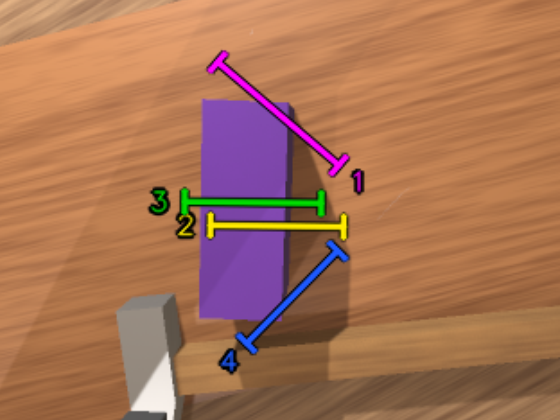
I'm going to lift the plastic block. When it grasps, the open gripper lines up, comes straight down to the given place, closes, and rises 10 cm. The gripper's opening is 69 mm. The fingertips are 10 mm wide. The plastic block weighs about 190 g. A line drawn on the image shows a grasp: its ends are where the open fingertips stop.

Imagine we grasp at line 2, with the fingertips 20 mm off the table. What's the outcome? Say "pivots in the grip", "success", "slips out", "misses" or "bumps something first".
success
